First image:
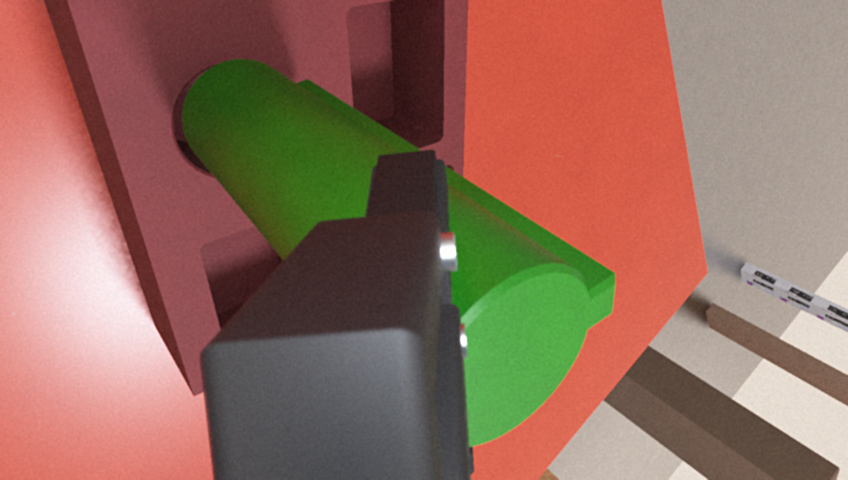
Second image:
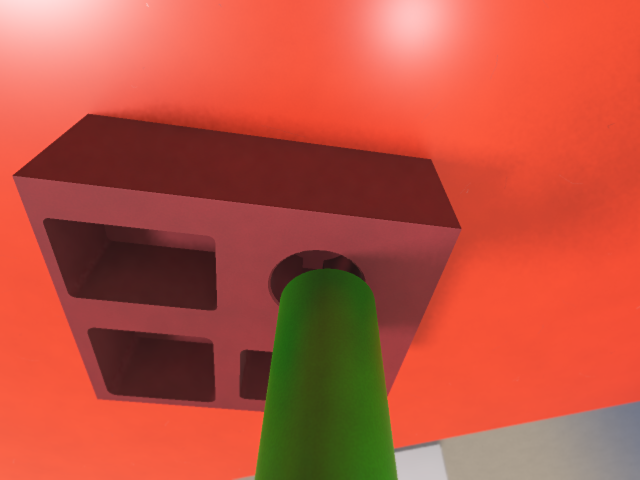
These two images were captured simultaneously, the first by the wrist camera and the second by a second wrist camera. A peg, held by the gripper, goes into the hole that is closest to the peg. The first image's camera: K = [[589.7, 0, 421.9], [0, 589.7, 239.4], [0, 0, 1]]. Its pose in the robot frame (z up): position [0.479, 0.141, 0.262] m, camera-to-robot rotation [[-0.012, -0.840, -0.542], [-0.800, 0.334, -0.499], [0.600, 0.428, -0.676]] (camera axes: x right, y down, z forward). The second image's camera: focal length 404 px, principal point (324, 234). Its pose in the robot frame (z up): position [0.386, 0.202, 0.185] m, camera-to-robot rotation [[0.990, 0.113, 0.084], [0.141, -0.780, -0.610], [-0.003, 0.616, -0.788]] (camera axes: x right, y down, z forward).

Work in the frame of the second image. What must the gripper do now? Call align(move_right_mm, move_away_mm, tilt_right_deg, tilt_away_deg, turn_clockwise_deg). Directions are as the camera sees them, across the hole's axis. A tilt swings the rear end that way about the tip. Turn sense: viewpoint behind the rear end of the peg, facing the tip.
align(-4.7, -1.0, 1, 3, 8)
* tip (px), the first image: (241, 116)
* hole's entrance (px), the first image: (233, 122)
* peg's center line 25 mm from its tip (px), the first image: (268, 141)
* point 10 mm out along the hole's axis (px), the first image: (244, 131)
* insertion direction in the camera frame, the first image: [-0.60, -0.43, 0.68]
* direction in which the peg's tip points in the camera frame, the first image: [-0.56, -0.46, 0.69]
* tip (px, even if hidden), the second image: (327, 303)
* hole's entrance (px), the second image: (316, 287)
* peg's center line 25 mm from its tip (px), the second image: (327, 350)
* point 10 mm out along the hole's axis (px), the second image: (316, 304)
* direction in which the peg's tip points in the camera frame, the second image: [0.01, -0.58, 0.82]
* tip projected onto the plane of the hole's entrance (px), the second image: (327, 288)
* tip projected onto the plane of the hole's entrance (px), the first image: (232, 110)
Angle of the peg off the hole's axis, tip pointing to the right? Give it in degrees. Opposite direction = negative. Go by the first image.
2.8
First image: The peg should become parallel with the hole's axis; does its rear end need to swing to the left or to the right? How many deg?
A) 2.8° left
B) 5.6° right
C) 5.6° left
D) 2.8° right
D
